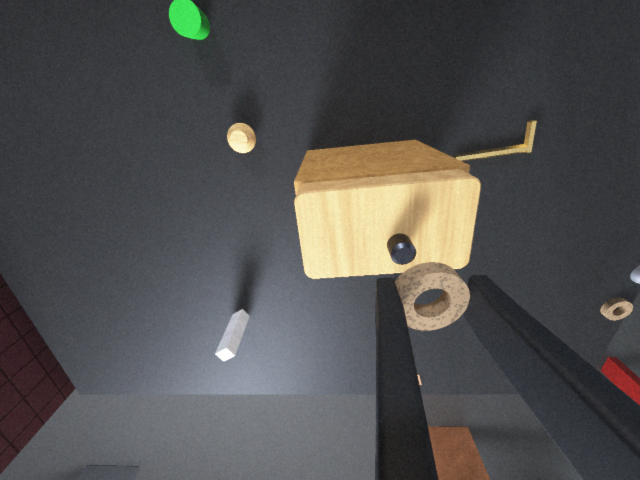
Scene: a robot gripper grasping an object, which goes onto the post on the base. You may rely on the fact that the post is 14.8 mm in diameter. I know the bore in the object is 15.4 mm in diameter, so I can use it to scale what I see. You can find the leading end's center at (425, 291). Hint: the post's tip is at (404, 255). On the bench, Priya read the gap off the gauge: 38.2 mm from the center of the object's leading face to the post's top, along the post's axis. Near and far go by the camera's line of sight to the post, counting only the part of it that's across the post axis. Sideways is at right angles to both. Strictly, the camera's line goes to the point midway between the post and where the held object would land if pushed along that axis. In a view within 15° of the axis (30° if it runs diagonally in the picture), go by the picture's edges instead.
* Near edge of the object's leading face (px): (413, 265)
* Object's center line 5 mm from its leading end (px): (429, 298)
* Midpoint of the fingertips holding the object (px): (428, 296)
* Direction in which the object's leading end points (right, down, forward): [-0.01, -0.46, 0.89]
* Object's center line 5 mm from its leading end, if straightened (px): (429, 298)
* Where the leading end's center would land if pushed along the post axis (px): (404, 250)
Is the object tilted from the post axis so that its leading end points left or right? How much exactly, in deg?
Left, 1.8°
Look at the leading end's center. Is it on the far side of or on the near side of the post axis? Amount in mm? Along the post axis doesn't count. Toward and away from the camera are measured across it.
Near side, 3.3 mm
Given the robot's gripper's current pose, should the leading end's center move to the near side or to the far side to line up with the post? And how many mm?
Far side, 3.3 mm
